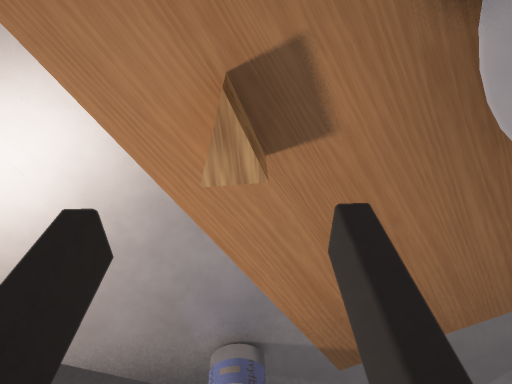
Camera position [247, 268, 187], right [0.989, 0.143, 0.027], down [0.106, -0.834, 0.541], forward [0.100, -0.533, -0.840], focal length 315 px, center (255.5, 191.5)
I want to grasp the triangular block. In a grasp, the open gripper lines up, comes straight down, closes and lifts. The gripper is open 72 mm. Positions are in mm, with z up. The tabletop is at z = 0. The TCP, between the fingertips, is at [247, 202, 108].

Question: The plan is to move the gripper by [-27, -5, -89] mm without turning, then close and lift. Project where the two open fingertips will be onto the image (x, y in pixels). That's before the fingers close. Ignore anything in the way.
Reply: [117, 130] and [245, 128]

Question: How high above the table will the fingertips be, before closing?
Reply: 18 mm

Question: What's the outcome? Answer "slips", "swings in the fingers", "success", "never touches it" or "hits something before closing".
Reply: hits something before closing
